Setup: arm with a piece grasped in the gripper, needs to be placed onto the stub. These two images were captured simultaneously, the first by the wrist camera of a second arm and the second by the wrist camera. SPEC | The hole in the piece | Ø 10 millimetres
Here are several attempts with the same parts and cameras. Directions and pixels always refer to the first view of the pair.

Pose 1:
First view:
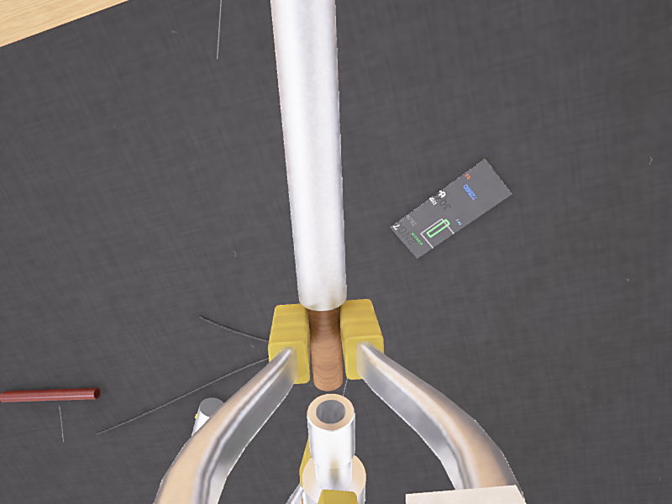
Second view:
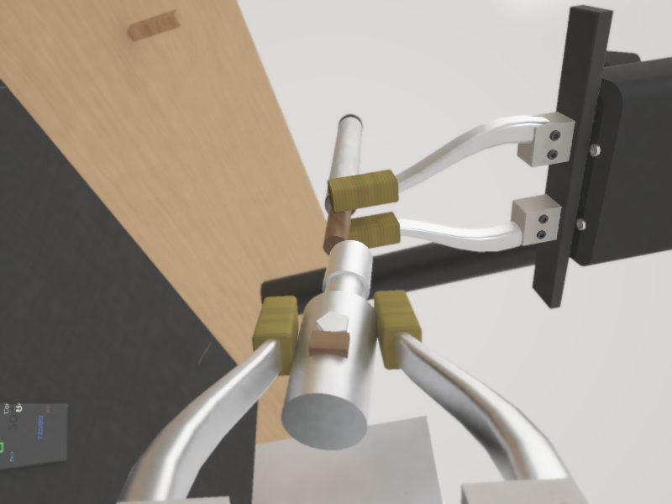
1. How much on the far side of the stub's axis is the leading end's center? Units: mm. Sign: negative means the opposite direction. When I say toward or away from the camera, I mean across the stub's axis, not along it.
-6.1

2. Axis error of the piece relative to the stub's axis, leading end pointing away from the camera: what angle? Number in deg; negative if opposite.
-3
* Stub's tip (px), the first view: (328, 380)
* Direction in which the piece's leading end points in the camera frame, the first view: [-0.03, -0.85, -0.52]

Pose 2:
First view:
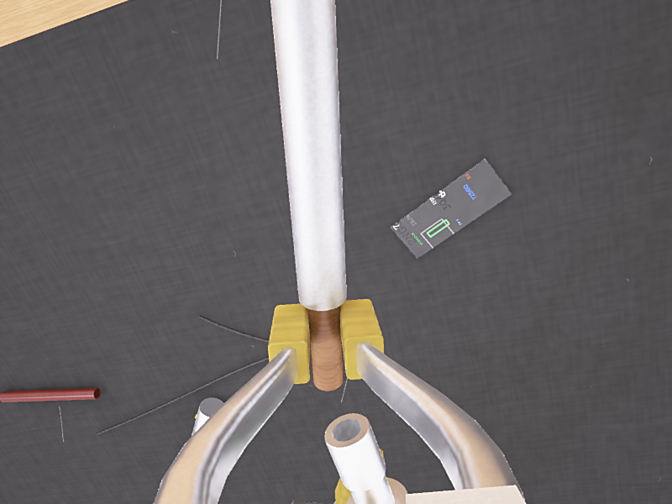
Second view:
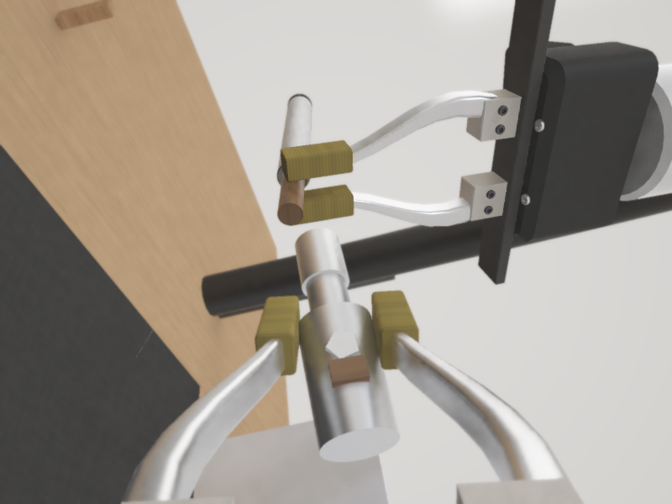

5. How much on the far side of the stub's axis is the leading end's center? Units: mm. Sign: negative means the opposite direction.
-9.5

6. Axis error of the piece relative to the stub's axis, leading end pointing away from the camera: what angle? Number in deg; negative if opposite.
8
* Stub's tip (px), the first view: (328, 380)
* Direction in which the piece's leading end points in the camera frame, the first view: [-0.31, -0.88, -0.35]
